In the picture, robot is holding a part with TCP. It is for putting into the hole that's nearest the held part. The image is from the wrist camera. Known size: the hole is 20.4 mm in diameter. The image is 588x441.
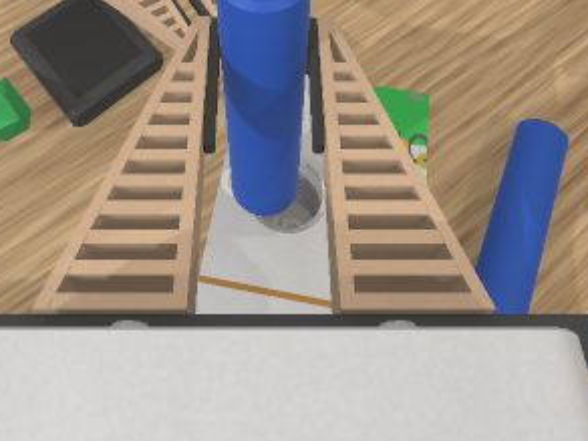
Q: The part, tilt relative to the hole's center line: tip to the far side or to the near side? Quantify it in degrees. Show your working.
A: If it were straight, the part would be seen about 19° from end-on
It's seen about 26° from end-on
Its top leans 26 - 19 = 7° to the far side, so its tip points to the near side
=> 7° to the near side
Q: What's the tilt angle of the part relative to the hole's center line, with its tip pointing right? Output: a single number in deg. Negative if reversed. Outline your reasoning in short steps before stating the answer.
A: Tip at (264, 186)
50 mm back along its center line: (264, 78)
If it were straight, that would be at (265, 105)
The difference has a component of 2.6 px left
At about 4.64 px/mm, that's 2.6 / 4.64 = 0.6 mm
Its top leans asin(0.6 / 50) = 1° that way, so its tip points right
=> 1
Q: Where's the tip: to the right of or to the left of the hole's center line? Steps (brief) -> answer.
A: Tip at (264, 186), hole at (288, 189)
Gap along the axis ≈ 10.9 mm
Pushed straight in, it lands at (264, 199)
Its miss has a component of 22.7 px left
Scale that way ≈ 3.49 px/mm
Offset = 22.7 / 3.49 = 6.5 mm
=> left
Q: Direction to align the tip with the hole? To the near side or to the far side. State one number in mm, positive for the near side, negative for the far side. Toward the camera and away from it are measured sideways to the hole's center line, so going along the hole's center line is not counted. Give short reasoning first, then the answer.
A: Tip at (264, 186), hole at (288, 189)
Gap along the axis ≈ 10.9 mm
Pushed straight in, it lands at (264, 199)
Its miss has a component of 11.2 px to the near side
Scale that way ≈ 3.52 px/mm
Offset = 11.2 / 3.52 = 3.2 mm
=> -3.2
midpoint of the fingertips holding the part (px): (263, 22)
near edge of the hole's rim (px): (286, 225)
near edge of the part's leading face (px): (263, 213)
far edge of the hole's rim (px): (289, 154)
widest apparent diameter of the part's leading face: 56 px
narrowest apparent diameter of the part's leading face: 52 px
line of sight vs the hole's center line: 19°
